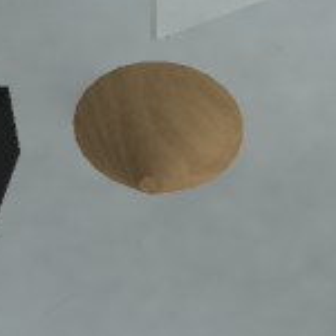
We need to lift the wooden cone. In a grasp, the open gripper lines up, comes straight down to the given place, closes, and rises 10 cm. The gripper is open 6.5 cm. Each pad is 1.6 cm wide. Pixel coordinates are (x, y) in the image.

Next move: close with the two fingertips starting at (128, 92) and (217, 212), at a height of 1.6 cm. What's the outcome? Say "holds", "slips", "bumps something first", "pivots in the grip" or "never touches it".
slips
